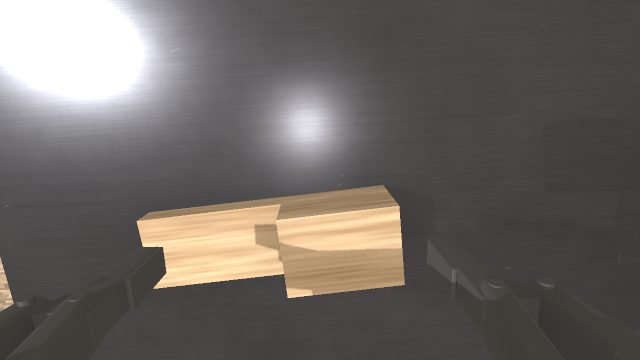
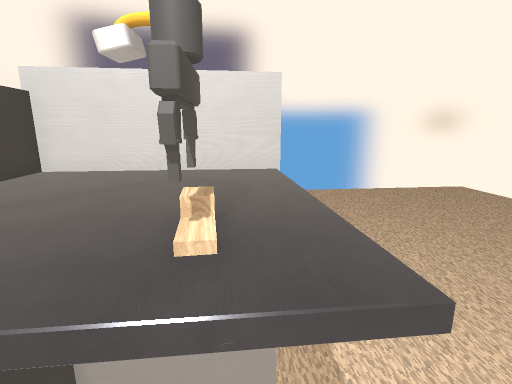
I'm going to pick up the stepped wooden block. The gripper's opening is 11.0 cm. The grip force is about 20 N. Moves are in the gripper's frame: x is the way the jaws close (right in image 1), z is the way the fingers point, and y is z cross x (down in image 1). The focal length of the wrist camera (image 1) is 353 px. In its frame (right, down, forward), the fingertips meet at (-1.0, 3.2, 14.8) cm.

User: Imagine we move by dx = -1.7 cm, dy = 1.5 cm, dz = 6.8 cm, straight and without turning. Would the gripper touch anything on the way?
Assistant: Yes.

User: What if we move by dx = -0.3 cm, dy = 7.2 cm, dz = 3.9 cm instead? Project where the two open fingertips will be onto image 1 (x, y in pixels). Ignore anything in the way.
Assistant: (204, 346) and (396, 339)

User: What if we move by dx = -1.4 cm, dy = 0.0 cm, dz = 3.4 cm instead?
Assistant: (164, 231) and (378, 224)

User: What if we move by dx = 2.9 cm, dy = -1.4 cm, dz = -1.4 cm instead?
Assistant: (221, 238) and (516, 229)

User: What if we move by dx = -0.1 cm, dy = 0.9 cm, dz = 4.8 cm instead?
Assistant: (200, 236) and (397, 230)
